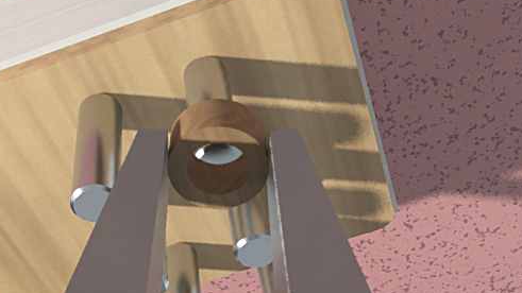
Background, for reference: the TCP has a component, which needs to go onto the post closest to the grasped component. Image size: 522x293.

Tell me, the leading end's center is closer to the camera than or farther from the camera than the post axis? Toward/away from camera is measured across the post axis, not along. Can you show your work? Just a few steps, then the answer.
Leading end at (218, 139), post at (219, 166)
Gap along the axis ≈ 3.5 mm
Pushed straight on, it lands at (216, 130)
Its miss has a component of 35.7 px closer to the camera
Scale that way ≈ 3.51 px/mm
Offset = 35.7 / 3.51 = 10.2 mm
So: closer
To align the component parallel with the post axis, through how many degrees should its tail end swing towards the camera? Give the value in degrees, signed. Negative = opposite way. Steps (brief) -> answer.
Leading end at (218, 139)
10 mm back along its center line: (218, 166)
If it were straight, that would be at (222, 167)
The difference has a component of 2.2 px closer to the camera
At about 3.75 px/mm, that's 2.2 / 3.75 = 0.6 mm
Its tail end leans asin(0.6 / 10) = 3° that way, so its leading end points farther from the camera
So: -3
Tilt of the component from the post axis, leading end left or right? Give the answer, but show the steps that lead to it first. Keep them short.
Leading end at (218, 139)
10 mm back along its center line: (218, 166)
If it were straight, that would be at (222, 167)
The difference has a component of 4.2 px left
At about 4.81 px/mm, that's 4.2 / 4.81 = 0.9 mm
Its tail end leans asin(0.9 / 10) = 5° that way, so its leading end points right
So: right
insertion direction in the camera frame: [-0.08, -0.63, 0.77]
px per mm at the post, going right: 4.3
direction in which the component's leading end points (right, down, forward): [0.01, -0.59, 0.81]
